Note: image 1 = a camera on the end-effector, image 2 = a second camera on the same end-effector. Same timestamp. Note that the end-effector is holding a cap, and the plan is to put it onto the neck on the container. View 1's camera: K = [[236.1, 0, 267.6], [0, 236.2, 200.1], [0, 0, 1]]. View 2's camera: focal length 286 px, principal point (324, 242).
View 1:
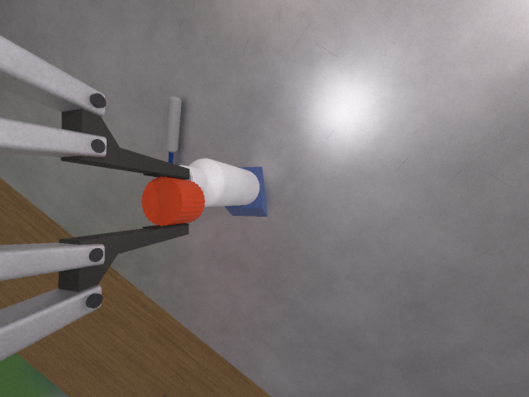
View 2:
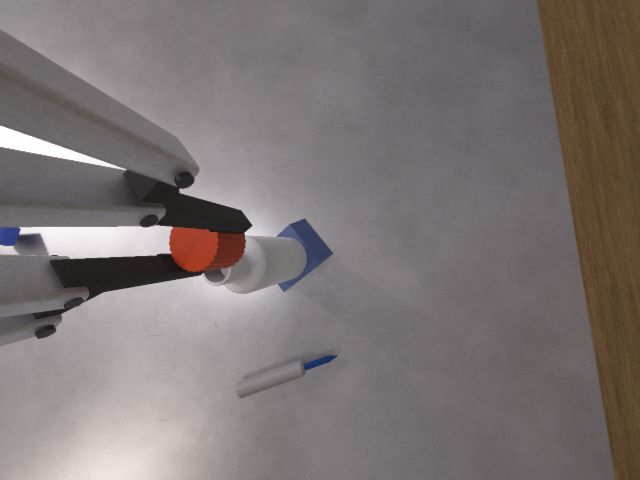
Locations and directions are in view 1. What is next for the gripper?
Shift the cap 12 mm toward the top of the picture and 6 mm to the far side. Then push it straight on.
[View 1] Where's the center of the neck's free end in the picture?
(180, 179)
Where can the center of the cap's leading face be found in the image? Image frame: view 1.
(186, 201)
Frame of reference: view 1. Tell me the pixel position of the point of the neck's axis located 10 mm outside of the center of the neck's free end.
(168, 178)
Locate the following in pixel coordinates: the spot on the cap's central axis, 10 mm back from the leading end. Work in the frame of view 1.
(174, 201)
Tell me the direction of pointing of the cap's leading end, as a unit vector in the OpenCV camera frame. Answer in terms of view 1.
[0.29, 0.01, 0.96]
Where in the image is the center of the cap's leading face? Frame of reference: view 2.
(223, 242)
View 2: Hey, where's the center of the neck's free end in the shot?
(215, 268)
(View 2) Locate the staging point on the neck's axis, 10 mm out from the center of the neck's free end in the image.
(201, 270)
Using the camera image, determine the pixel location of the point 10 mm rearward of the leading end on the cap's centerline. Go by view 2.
(209, 242)
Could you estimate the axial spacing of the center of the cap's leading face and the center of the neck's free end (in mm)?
2
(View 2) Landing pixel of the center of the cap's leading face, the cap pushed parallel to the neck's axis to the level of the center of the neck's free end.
(226, 242)
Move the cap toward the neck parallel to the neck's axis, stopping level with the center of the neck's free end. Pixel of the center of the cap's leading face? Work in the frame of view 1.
(188, 201)
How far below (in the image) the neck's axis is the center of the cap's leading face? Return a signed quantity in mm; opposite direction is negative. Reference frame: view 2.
-12
